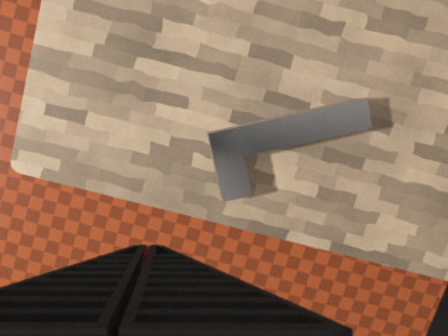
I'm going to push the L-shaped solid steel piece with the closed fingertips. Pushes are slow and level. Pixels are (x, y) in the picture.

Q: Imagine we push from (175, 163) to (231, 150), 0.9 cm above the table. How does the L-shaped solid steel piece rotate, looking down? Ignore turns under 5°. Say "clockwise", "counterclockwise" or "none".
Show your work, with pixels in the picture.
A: In the picture, it goes mostly right.
The center of mass is at (275, 140).
The push's line passes through the center of mass.
Pushing right, through the center of mass, slides it with almost no turn.
Answer: none
